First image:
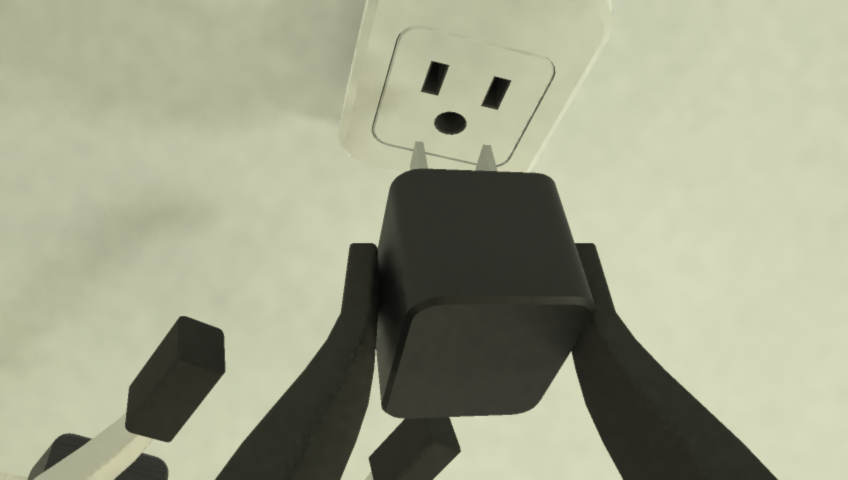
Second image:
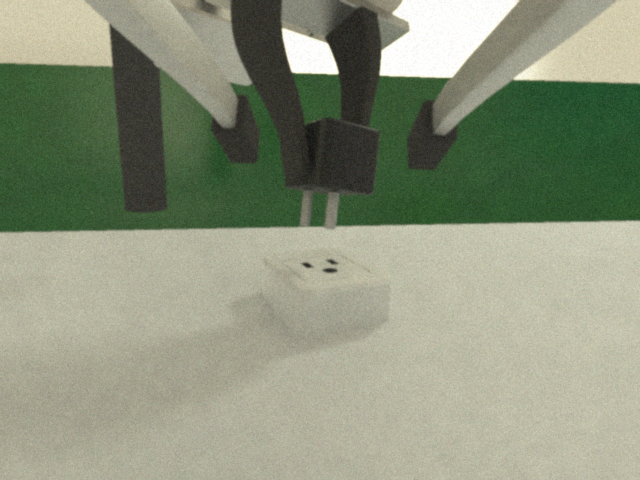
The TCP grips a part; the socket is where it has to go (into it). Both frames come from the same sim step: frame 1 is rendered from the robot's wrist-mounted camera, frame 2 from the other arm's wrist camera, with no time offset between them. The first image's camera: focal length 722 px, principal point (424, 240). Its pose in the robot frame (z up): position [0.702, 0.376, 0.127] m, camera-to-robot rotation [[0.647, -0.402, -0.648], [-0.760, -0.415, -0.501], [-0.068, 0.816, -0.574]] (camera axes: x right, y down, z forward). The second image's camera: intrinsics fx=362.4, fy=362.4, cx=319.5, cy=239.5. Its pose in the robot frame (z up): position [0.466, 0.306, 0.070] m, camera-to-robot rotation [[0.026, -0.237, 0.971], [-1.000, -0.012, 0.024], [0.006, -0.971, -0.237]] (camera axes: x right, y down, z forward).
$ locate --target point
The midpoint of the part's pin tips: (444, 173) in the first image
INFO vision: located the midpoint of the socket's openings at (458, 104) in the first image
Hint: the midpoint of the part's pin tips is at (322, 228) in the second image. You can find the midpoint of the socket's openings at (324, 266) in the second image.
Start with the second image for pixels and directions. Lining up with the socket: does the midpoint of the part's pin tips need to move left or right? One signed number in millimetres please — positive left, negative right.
-1
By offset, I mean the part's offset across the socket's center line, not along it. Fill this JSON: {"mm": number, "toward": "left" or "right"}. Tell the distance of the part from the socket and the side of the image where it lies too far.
{"mm": 1, "toward": "left"}
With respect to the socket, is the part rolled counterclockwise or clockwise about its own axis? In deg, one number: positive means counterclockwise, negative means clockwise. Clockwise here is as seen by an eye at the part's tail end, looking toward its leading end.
4
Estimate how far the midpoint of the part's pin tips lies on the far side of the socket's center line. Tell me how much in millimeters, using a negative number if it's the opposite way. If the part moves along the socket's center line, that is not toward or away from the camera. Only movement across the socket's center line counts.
-2
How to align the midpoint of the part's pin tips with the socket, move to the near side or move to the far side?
far side
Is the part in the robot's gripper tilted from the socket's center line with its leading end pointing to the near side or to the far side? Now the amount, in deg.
10° to the near side
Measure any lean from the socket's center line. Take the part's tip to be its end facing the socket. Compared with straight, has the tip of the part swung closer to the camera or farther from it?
closer
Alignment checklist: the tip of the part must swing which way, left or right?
right
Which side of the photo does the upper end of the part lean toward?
The right.
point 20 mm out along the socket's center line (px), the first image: (453, 179)
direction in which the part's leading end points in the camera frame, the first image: [-0.12, -0.77, 0.63]
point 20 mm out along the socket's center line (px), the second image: (324, 223)
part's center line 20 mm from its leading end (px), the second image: (327, 182)
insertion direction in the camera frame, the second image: [-0.01, 0.97, 0.24]
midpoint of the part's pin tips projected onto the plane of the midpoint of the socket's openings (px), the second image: (322, 267)
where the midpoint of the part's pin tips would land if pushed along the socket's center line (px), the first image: (448, 106)
